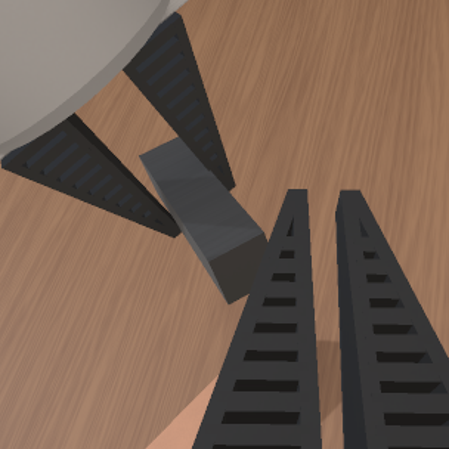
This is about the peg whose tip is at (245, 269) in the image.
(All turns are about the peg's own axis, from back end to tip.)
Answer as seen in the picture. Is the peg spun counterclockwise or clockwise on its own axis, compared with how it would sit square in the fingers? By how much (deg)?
Clockwise, 16 degrees
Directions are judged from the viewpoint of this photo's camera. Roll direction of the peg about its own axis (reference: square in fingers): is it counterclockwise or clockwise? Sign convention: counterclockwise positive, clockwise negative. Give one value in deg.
-16
